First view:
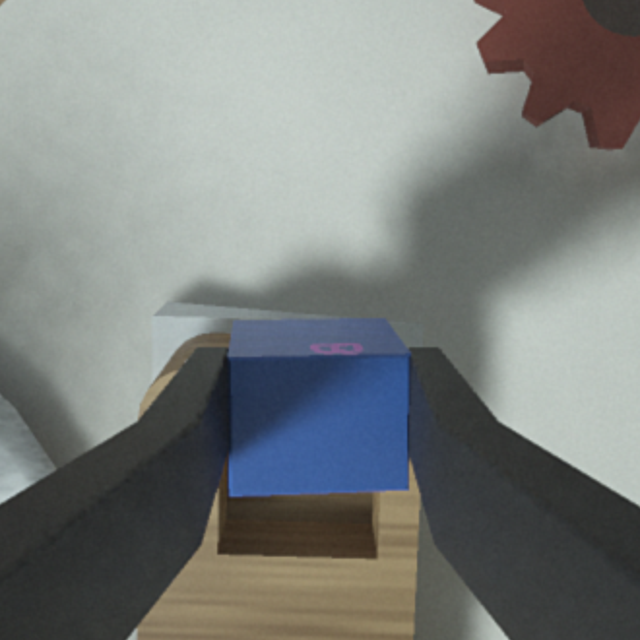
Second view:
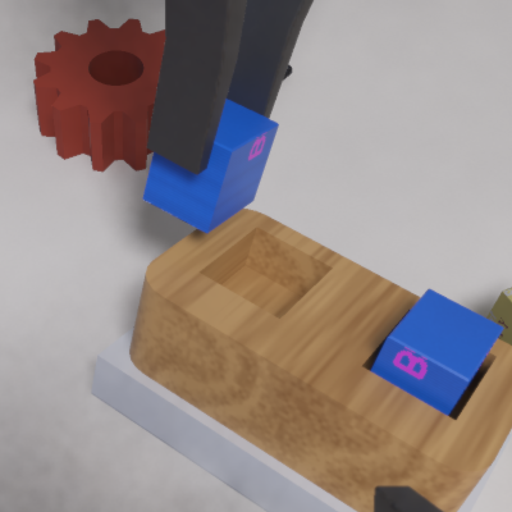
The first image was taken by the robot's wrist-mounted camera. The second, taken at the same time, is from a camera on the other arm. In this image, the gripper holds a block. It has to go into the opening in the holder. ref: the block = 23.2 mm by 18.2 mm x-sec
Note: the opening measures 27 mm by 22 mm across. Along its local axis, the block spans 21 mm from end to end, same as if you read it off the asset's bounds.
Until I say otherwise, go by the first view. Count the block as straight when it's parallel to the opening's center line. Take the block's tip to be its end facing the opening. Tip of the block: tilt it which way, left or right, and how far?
4° to the right
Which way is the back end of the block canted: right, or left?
It's canted right.
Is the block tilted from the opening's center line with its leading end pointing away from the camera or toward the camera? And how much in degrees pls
0°
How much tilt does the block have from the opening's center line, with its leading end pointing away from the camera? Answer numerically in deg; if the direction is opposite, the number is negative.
0
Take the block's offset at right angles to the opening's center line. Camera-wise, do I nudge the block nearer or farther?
farther
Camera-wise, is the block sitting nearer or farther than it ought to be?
nearer
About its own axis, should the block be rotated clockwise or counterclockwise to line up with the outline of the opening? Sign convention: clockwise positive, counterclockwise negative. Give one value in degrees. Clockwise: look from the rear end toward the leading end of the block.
2
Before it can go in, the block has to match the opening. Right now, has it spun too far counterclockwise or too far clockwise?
counterclockwise
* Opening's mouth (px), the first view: (299,494)
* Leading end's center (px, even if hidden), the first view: (309,376)
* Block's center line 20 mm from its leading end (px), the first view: (319,422)
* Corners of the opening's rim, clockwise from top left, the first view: (219,428), (382,433), (377,559), (217,554)
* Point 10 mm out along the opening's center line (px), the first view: (297,523)
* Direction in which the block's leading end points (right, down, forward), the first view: [-0.07, -0.11, 0.99]
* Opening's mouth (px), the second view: (267,270)
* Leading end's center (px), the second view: (199,201)
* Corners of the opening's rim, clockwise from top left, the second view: (199,272), (257,226), (333,268), (279,319)
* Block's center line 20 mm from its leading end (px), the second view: (221,124)
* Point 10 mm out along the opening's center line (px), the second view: (279,235)
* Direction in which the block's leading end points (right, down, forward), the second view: [-0.21, 0.74, 0.64]
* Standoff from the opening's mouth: 7.0 mm
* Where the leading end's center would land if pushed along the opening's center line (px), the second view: (193,225)
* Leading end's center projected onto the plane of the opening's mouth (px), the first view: (310,363)
